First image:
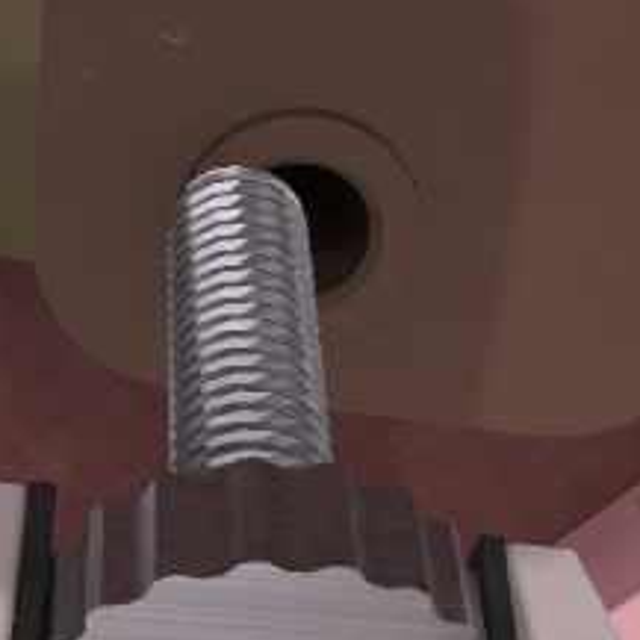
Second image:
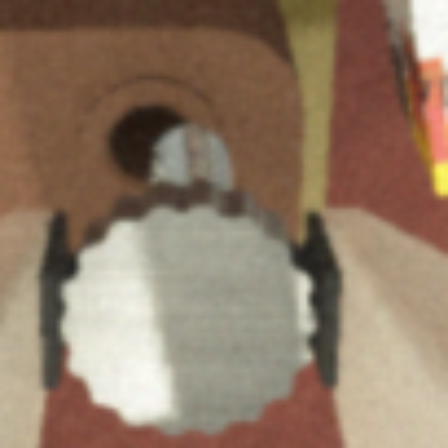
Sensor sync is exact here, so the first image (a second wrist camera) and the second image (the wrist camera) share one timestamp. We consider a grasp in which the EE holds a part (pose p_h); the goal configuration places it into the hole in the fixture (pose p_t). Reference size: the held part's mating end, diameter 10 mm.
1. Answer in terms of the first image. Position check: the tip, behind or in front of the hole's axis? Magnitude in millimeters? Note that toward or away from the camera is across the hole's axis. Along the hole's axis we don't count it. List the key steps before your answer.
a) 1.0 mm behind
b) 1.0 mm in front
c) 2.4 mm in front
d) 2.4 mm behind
The first image: tip at [238, 225], hole at [298, 240]
The second image: tip at [190, 161], hole at [152, 147]
Let g be the gap along the axis, d the offset away from the first image's camera, and s the offset to the right in the first image
s ≈ -4.2 mm
In the first image it looks -1.6 mm out along the axis: 0.49 g + 0.87 d + 0.04 s = -1.6
In the second image it looks 1.6 mm out along the axis: 0.44 g - 0.86 d + 0.26 s = 1.6
Solving: g = 1.4 mm, d = -2.4 mm
=> c
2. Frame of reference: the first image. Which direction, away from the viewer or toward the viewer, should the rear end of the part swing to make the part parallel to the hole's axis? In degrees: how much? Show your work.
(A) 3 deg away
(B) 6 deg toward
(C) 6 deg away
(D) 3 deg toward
Tip at [238, 225]
30 mm back along its center line: [255, 540]
If it were straight, that would be at [252, 499]
The difference has a component of 43.3 px away from the viewer
At about 13.33 px/mm, that's 43.3 / 13.33 = 3.2 mm
Its rear end leans asin(3.2 / 30) = 6° that way, so its tip points toward the viewer
=> B
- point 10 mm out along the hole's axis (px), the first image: [306, 316]
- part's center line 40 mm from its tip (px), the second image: [188, 314]
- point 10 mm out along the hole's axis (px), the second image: [151, 185]
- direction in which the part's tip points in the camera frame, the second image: [0.02, -0.36, 0.93]
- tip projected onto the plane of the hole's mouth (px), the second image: [190, 156]
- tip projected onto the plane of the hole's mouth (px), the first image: [237, 215]
